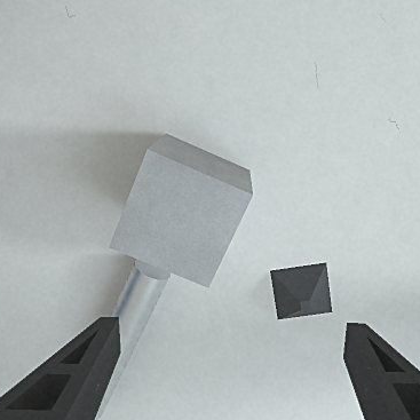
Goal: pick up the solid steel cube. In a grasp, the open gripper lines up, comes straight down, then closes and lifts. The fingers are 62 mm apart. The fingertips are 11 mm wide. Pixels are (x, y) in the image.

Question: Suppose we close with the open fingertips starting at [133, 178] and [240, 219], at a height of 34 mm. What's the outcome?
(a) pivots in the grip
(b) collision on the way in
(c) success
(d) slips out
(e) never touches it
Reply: c
